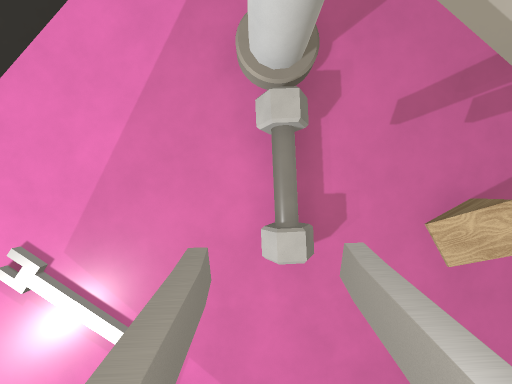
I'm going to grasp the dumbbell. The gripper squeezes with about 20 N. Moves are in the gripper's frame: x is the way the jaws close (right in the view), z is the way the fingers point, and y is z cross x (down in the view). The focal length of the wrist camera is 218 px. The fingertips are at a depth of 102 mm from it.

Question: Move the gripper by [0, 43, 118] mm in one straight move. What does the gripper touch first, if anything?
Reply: The dumbbell

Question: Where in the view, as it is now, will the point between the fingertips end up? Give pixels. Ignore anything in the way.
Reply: [263, 223]

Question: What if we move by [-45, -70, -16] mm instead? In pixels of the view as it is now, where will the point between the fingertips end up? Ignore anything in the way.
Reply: [127, 100]

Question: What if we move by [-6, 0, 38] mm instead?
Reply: [259, 223]
